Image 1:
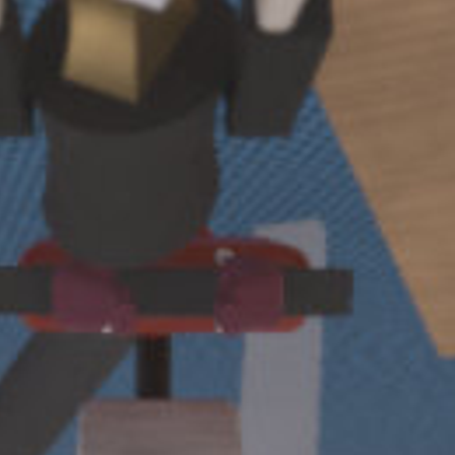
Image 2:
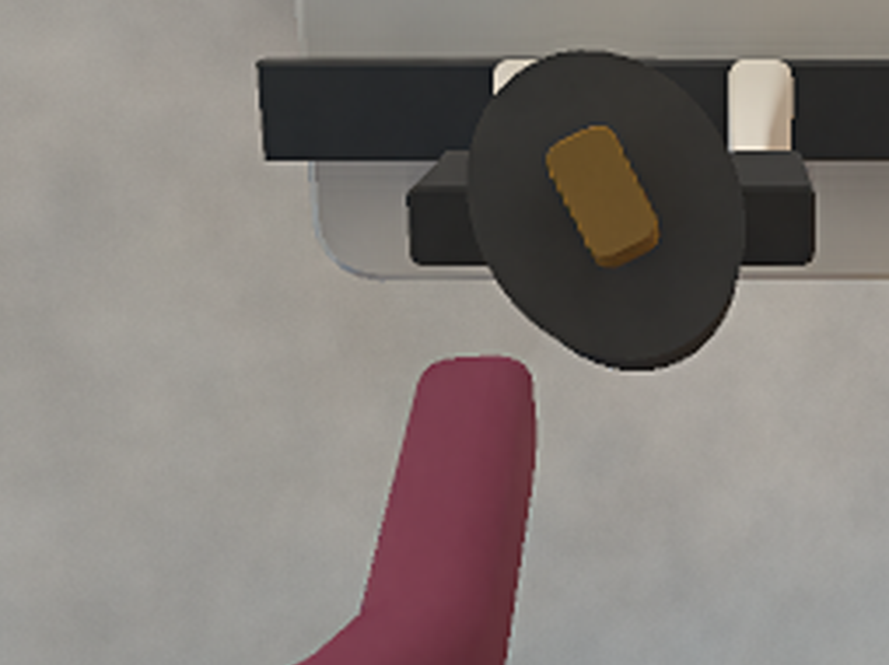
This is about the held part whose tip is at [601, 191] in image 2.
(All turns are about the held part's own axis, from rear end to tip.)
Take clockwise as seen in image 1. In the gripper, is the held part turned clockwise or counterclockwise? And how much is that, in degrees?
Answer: Clockwise, 26°
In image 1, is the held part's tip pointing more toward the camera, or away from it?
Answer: Away
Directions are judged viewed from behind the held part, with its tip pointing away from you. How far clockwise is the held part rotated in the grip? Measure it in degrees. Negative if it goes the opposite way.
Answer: 26
